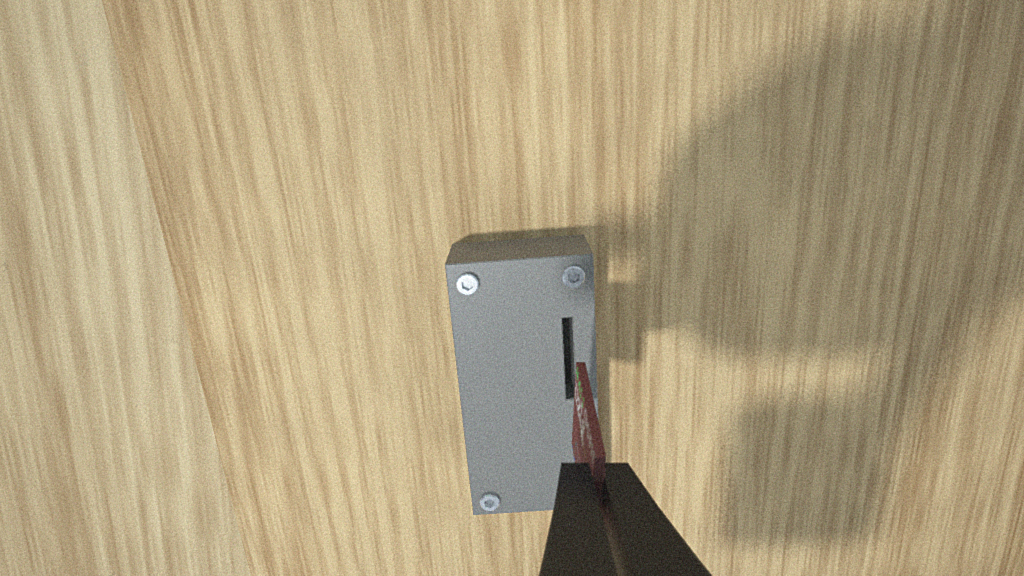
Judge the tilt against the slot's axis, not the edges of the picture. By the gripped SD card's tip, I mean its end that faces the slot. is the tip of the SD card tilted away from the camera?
no
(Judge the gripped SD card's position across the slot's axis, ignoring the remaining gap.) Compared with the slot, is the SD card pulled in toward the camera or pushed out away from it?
Pushed out
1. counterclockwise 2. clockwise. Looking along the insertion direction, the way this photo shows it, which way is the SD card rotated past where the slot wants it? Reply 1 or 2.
2
